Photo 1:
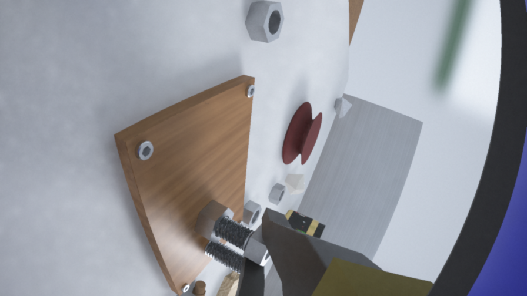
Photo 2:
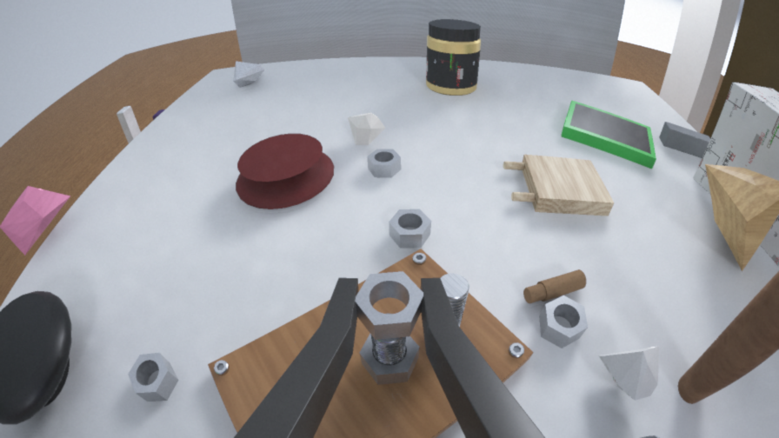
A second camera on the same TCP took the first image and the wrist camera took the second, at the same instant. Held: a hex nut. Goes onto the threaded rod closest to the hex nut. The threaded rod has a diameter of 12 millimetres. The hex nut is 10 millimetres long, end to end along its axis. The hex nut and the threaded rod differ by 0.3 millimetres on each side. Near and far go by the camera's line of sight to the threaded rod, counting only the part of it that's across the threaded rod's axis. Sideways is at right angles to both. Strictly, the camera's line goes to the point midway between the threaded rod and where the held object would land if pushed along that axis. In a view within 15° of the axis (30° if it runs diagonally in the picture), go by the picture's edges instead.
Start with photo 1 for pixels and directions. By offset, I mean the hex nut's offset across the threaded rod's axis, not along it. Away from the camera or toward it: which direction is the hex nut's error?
Away from the camera.
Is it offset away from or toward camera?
Away
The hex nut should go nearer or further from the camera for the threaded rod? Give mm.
Nearer, 4.9 mm.
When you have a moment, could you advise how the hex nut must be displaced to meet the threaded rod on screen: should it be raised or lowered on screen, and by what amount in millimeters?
Lowered, 1.6 mm
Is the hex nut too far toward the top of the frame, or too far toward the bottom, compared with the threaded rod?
Too far toward the top
